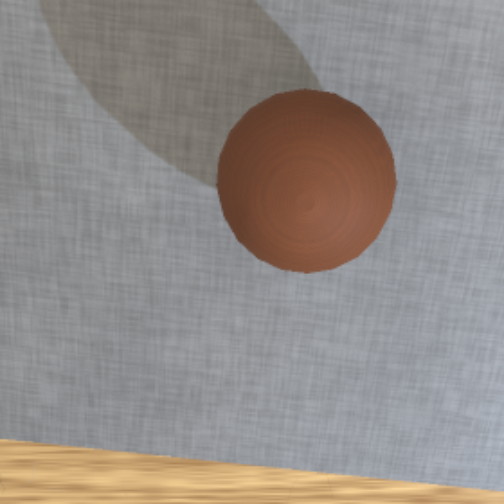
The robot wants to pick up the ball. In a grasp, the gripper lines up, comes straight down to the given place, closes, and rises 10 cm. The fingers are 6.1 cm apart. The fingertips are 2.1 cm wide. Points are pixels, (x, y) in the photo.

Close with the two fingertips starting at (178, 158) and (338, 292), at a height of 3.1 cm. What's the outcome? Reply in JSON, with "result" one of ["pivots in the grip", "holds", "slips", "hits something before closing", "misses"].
{"result": "holds"}
